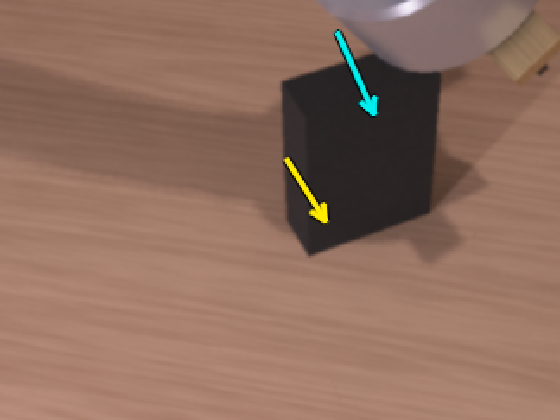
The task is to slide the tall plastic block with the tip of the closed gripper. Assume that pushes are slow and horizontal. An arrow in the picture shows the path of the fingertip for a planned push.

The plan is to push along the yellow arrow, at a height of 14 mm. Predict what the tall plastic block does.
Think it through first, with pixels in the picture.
The push goes from (287, 160) to (325, 220).
In the picture, it goes mostly down.
The center of mass is at (359, 151). Projected to the push's height, it's at (358, 198).
The push's line passes left of the center of mass.
Pushing down, left of the center of mass, turns it counterclockwise.
Answer: It slides, and turns counterclockwise by about 40° (seen from above).
